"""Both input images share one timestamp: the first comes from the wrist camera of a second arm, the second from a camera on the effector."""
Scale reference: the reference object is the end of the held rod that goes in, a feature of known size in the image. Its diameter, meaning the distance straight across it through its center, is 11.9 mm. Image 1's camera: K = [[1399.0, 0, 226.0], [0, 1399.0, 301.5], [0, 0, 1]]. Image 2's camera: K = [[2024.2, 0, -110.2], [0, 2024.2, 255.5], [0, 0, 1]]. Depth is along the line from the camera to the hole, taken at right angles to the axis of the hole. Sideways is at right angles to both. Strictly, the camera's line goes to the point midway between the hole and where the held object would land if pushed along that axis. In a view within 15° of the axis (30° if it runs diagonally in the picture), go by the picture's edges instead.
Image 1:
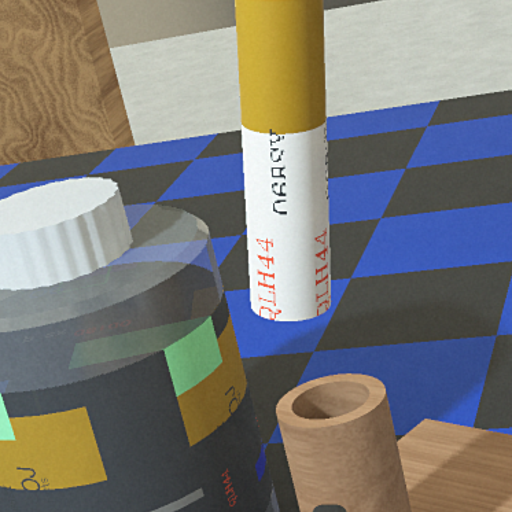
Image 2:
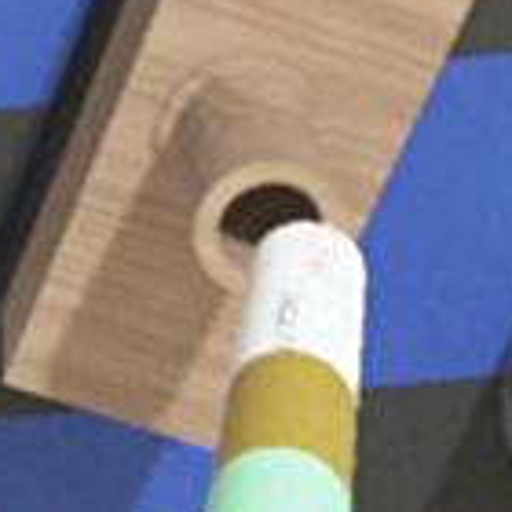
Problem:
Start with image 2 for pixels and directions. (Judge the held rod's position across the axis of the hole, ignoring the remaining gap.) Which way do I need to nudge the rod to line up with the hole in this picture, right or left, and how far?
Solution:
Left, 2.3 mm
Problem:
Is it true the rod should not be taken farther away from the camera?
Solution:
No
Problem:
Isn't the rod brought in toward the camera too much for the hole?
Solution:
Yes
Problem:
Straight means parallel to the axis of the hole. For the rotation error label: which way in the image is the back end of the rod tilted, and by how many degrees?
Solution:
Left, 10°
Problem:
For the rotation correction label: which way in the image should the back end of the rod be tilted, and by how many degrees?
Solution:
Right, 10°
